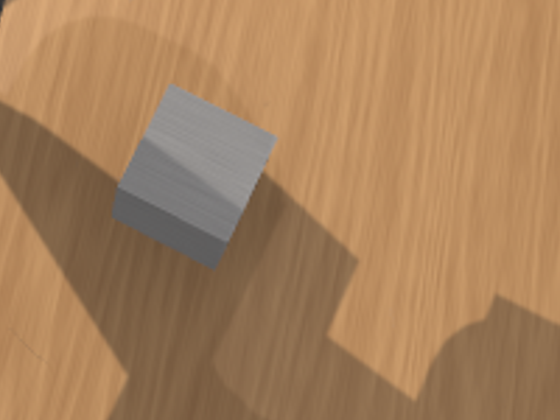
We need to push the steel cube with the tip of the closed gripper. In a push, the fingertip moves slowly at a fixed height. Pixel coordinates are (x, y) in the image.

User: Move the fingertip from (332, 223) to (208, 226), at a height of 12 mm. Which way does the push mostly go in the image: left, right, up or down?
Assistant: left

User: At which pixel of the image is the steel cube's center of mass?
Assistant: (192, 177)

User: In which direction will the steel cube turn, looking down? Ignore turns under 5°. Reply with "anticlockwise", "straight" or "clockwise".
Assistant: clockwise
